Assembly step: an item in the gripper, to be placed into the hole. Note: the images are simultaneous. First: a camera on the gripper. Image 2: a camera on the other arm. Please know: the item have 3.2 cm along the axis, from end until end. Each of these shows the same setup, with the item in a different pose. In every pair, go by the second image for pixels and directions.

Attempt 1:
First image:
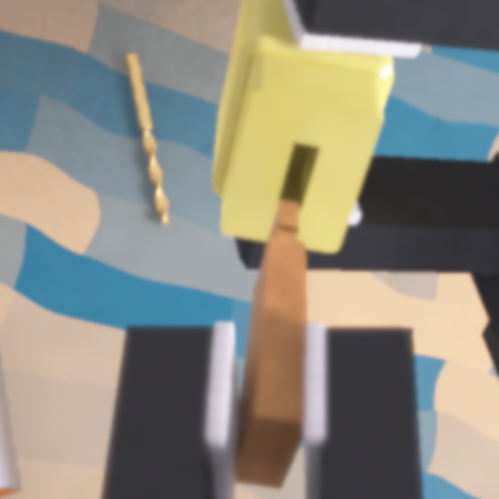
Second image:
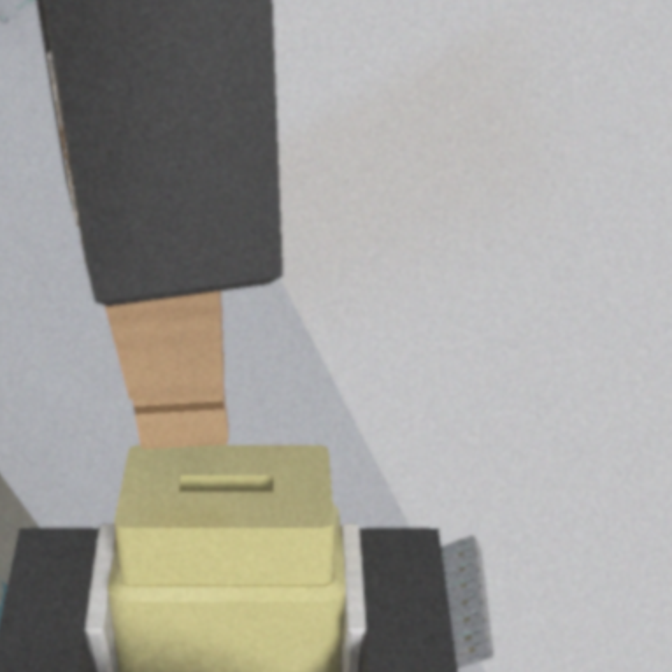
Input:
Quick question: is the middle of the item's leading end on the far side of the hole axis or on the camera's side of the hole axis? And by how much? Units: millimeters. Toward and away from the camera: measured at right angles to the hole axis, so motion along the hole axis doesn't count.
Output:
1.4 mm to the far side
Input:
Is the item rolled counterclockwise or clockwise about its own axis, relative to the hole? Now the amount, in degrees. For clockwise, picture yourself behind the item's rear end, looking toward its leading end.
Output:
0.6 deg clockwise
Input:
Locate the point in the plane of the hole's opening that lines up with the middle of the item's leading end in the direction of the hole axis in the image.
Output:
[187, 478]

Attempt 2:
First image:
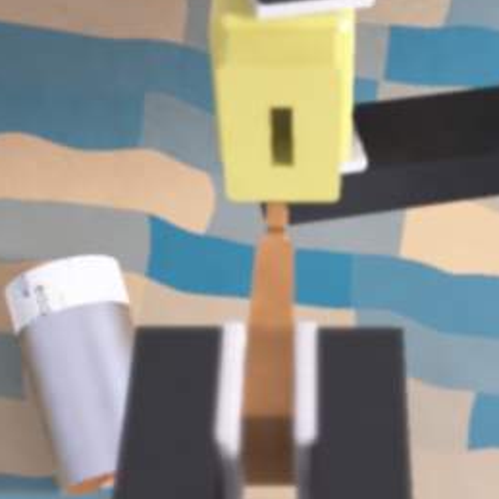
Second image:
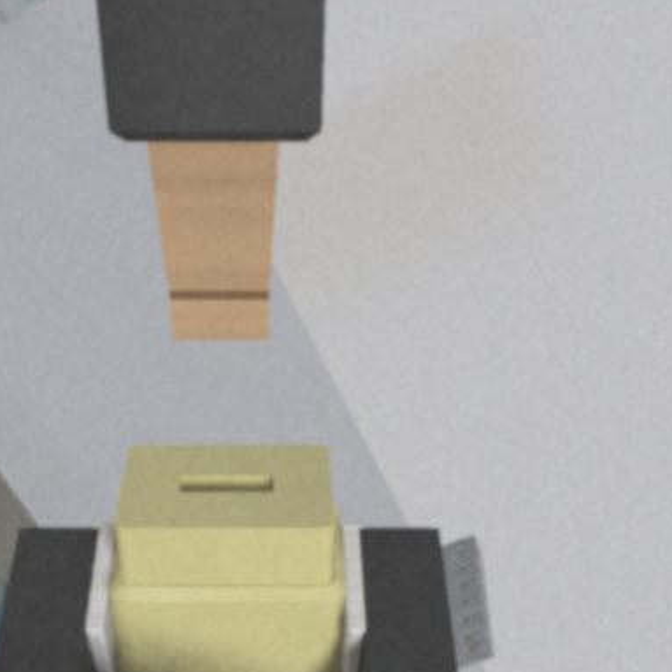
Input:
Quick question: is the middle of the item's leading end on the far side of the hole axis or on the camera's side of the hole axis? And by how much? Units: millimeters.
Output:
0.0 mm
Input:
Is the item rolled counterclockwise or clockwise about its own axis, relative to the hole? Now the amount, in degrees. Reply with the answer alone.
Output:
0.0 deg
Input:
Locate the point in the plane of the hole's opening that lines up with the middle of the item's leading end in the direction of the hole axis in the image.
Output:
[226, 483]

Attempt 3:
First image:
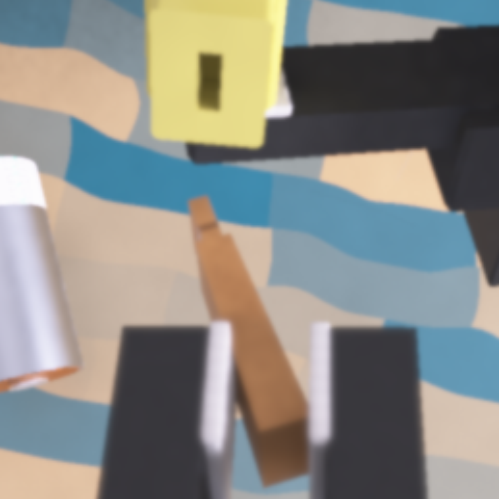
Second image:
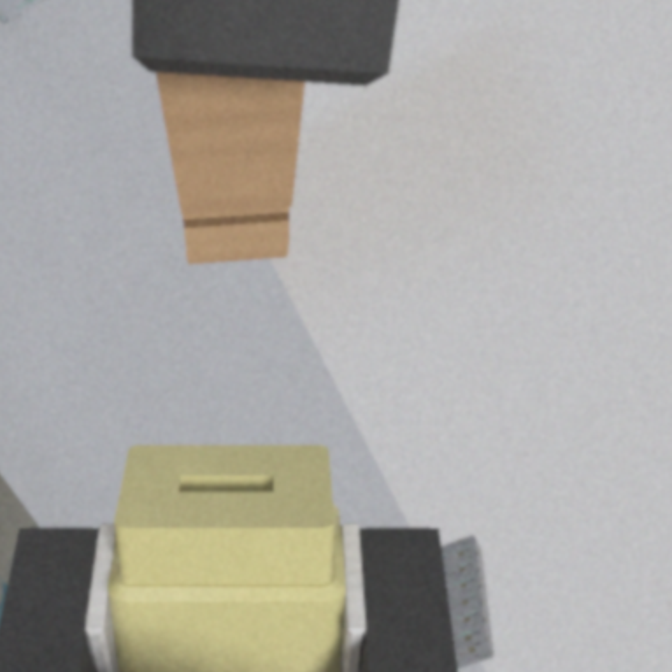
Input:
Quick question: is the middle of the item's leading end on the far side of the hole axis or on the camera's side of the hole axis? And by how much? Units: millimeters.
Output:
0.7 mm to the camera's side
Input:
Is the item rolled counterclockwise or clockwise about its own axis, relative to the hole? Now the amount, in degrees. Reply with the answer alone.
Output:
6.0 deg counterclockwise
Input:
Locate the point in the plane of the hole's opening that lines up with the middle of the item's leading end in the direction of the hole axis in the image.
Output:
[242, 487]

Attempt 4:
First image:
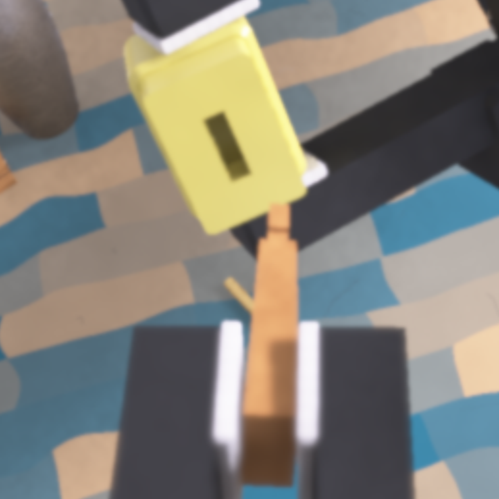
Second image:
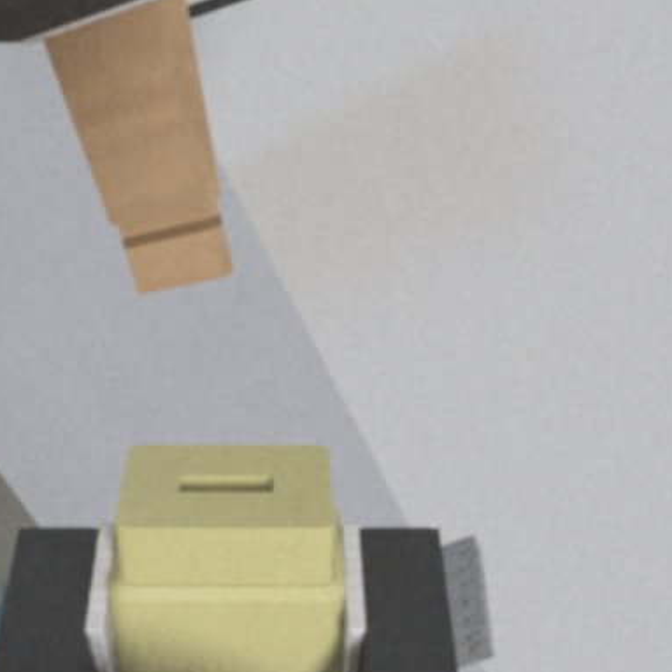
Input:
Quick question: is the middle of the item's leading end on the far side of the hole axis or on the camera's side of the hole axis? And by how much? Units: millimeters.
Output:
2.1 mm to the camera's side
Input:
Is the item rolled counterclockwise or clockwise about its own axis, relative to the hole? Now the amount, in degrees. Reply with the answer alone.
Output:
23.1 deg clockwise
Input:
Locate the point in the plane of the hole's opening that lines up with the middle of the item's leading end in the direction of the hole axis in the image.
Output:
[197, 496]

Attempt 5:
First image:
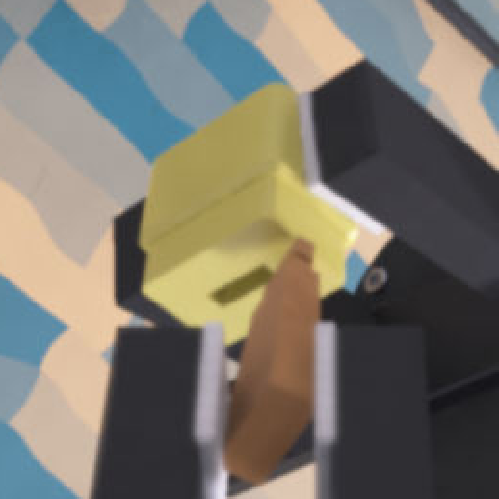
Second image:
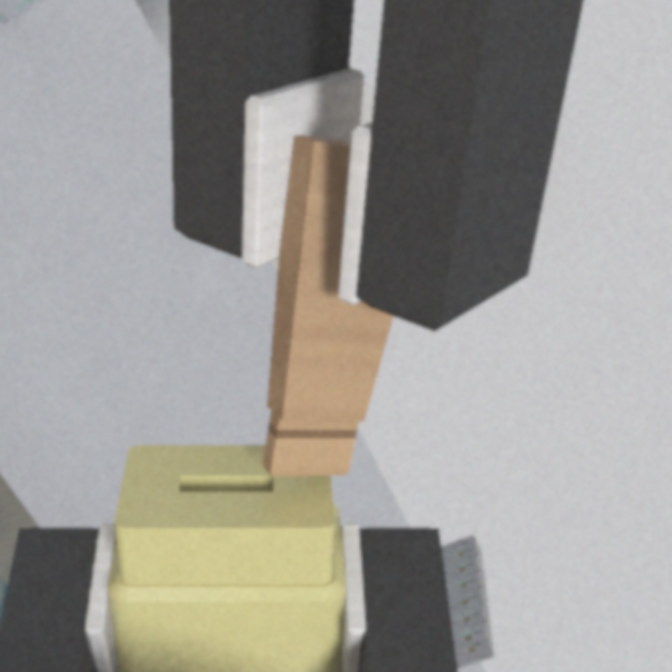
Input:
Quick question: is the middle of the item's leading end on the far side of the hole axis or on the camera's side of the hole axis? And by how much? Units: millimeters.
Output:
0.3 mm to the far side
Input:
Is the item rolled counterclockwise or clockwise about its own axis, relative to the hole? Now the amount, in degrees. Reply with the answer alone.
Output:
22.1 deg counterclockwise
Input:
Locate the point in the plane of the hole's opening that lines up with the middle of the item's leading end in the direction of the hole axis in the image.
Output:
[305, 481]
